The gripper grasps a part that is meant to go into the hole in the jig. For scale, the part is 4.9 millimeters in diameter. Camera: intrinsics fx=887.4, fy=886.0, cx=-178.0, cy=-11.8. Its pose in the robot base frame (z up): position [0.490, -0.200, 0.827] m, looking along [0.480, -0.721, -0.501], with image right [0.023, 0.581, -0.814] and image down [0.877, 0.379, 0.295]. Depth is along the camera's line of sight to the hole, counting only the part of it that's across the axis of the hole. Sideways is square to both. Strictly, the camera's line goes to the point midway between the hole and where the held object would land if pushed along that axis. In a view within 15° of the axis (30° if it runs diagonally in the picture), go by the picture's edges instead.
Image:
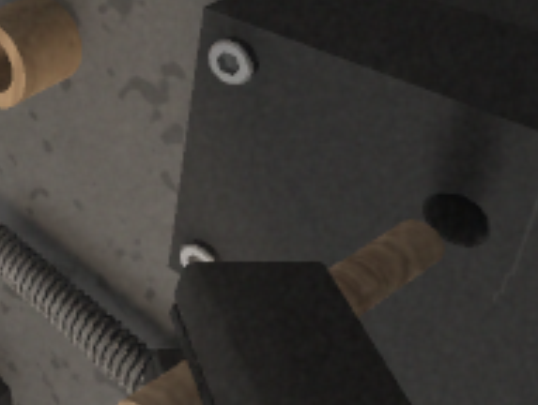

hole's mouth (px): (455, 218)
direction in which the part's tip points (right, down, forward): [0.85, -0.21, 0.48]
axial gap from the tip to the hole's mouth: 5.2 mm
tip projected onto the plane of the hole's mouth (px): (441, 221)
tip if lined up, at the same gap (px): (433, 239)
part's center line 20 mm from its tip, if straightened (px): (323, 330)
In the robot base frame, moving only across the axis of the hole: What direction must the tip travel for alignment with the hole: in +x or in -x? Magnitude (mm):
1.2 mm -x
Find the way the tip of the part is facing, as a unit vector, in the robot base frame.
[0.06, 0.07, -1.00]
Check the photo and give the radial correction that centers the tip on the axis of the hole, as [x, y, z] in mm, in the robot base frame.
[-1.2, 1.1, 0.0]
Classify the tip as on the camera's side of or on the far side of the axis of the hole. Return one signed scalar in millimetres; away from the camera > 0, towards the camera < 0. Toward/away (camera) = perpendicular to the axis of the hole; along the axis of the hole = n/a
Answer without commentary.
1.5
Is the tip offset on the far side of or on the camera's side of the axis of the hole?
far side
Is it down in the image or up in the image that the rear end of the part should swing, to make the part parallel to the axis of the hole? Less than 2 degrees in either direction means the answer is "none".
down
